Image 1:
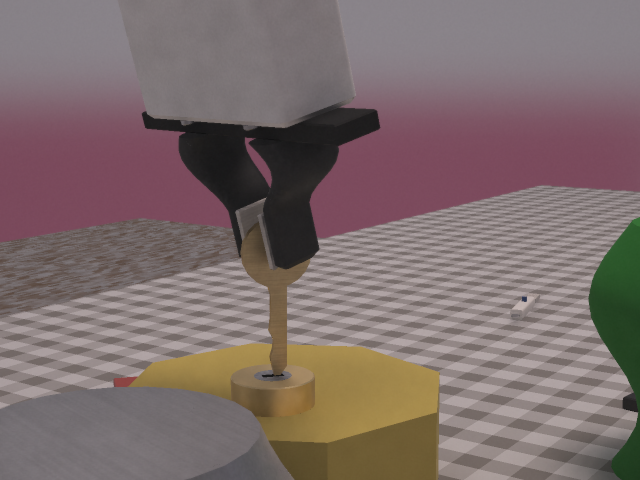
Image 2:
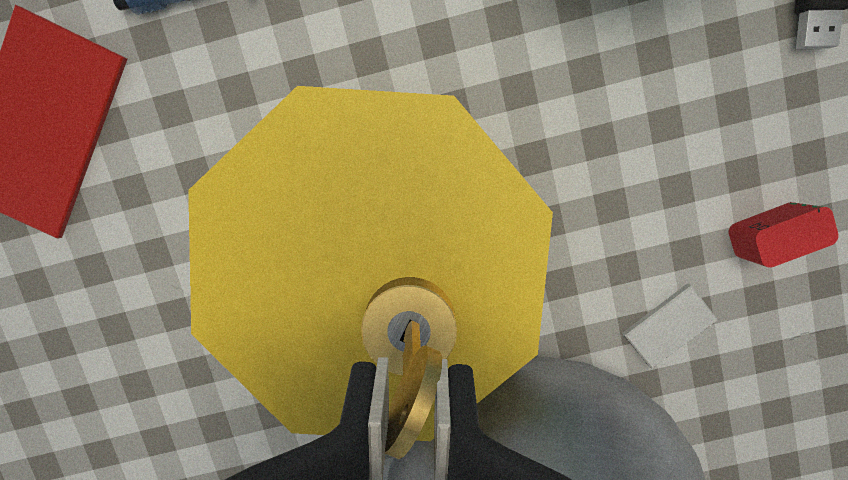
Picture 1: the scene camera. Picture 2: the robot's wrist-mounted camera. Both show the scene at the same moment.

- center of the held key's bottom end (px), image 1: x=276, y=374
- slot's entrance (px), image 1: x=272, y=375
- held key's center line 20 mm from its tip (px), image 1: x=276, y=315
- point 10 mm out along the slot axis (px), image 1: x=272, y=346
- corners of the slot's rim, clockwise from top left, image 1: x=261, y=375, x=282, y=373, x=284, y=375, x=263, y=377
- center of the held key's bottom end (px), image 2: x=410, y=328
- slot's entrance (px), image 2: x=408, y=331
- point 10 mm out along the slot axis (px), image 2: x=407, y=344
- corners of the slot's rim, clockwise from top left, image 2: x=409, y=319, x=418, y=323, x=408, y=344, x=399, y=340
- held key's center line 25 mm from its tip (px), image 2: x=410, y=365
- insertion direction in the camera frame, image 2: [0.00, -0.17, 0.98]
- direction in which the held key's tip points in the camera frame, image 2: [-0.03, -0.19, 0.98]
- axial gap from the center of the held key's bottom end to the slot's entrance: 0.4 mm
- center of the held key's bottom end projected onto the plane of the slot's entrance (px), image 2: x=410, y=327
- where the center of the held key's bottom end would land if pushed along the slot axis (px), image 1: x=276, y=375
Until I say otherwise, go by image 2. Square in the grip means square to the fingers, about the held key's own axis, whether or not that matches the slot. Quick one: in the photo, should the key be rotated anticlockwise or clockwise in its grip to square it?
It should be rotated anticlockwise in its grip.
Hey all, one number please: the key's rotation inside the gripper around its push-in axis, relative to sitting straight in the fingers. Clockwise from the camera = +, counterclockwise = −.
24°
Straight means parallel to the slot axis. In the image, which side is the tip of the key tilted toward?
Left
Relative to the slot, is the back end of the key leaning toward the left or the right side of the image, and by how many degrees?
Toward the right side, 2 degrees
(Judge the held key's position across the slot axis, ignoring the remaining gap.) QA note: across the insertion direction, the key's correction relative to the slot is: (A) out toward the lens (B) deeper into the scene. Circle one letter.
B
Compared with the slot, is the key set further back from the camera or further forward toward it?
Further forward
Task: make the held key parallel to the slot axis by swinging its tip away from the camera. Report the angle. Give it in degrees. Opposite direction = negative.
1
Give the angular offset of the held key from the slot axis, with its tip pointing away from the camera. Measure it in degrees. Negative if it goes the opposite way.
-1
